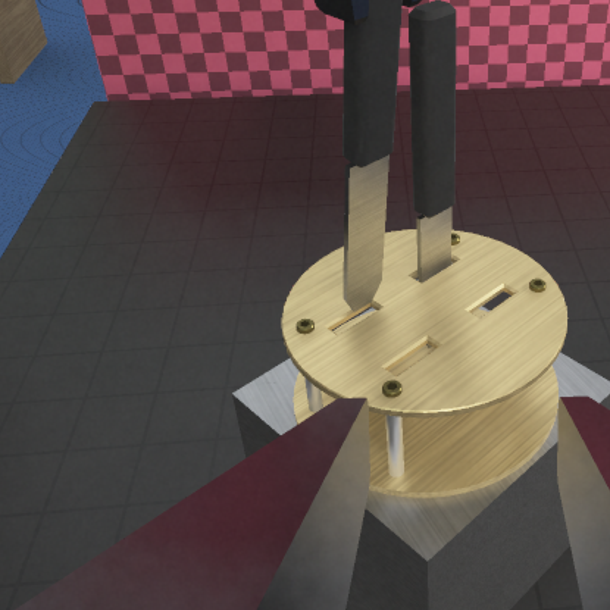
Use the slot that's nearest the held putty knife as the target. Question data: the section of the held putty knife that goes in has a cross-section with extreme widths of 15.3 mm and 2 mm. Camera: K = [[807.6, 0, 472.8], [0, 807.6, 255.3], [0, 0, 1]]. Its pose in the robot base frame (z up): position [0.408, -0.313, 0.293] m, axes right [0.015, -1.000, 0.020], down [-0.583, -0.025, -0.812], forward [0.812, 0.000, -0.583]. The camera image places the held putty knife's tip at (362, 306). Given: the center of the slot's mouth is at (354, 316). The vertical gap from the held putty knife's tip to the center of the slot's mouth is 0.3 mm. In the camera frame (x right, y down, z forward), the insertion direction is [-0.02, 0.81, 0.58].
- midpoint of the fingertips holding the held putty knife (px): (371, 9)
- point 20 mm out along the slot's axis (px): (350, 268)
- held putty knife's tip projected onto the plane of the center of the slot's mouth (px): (362, 307)
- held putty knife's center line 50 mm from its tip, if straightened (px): (352, 177)

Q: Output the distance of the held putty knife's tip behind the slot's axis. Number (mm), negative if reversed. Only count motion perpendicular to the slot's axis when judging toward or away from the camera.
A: 4.5

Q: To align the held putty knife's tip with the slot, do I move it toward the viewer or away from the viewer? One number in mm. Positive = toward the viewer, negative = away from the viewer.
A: 4.5

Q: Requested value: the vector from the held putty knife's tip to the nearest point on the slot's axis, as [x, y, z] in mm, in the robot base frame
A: [-5.0, 2.0, 0.0]

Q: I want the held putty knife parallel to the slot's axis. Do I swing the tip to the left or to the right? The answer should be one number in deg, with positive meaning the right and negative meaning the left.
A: 5

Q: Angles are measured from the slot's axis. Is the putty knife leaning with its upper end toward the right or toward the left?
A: Its upper end is leaning toward the right.

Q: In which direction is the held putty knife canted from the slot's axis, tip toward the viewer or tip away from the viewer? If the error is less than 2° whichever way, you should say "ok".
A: away

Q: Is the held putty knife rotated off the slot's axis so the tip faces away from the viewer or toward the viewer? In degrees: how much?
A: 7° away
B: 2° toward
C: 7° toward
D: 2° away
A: A

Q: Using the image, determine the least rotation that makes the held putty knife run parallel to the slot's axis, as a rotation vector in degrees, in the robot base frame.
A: [-6, 6, 0]
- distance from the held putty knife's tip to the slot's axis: 5.3 mm
